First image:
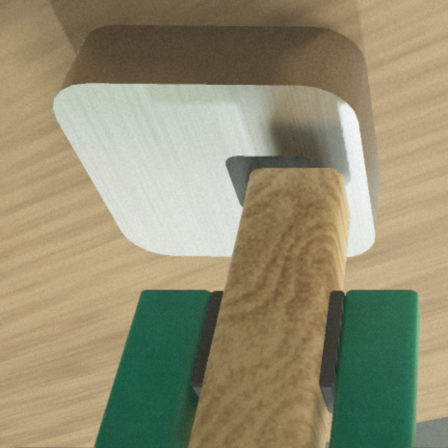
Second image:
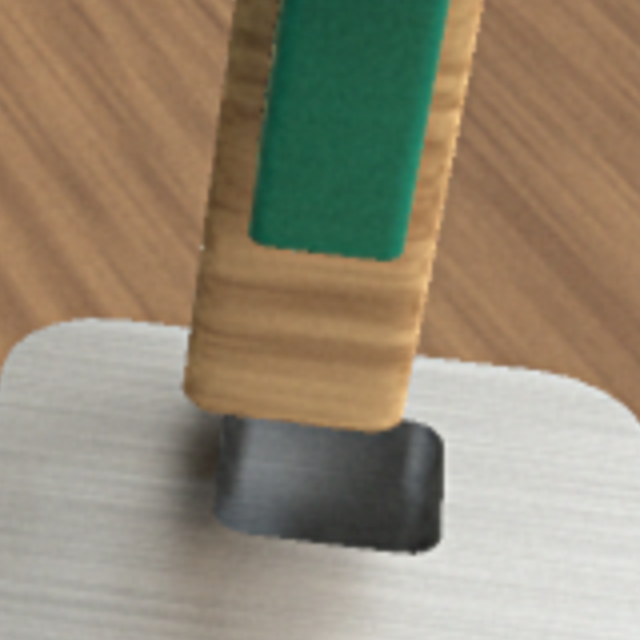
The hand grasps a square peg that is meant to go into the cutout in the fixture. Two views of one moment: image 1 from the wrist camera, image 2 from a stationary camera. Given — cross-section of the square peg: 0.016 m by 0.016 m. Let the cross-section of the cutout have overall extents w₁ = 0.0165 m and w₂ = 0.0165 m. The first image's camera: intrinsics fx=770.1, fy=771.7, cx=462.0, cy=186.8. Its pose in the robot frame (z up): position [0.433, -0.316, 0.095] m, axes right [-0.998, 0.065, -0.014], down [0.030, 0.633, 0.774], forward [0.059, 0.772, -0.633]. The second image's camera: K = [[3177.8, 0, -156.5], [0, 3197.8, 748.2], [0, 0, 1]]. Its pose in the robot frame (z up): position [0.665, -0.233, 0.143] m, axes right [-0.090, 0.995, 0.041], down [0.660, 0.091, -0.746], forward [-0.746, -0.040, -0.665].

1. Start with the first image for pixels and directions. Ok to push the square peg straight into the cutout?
Not yet. Move the square peg 4.8 mm left and 5.2 mm away from the camera. Then guide it straight in.
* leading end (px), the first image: x=302, y=194
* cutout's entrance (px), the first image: x=277, y=185
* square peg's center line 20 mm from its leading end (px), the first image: x=286, y=291
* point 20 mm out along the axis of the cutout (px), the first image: x=257, y=277
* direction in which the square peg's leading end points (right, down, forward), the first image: [0.00, -0.77, 0.63]
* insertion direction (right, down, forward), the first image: [0.01, -0.77, 0.63]
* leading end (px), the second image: x=294, y=367
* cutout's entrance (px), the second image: x=330, y=475
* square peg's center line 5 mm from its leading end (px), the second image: x=303, y=309
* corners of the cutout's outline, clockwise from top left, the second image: x=225, y=397, x=444, y=424, x=441, y=559, x=210, y=529
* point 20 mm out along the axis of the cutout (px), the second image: x=371, y=241
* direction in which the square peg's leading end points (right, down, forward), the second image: [-0.04, 0.76, 0.65]
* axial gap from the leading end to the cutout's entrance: 4.9 mm
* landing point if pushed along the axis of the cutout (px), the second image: x=285, y=421
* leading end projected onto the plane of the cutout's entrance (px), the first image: x=306, y=173
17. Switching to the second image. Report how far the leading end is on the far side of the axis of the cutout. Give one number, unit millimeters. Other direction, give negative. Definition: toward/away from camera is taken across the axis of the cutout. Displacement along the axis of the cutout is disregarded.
5.9
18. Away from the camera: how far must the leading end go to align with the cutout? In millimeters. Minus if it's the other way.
-5.9
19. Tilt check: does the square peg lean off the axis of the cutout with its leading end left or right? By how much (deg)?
0 deg
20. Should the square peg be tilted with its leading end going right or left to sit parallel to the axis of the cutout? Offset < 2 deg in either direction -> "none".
none
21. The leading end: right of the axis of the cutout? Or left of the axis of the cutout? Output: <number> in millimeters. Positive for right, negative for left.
-3.9
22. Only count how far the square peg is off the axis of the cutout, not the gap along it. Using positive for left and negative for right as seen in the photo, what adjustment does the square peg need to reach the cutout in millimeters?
-3.9 mm
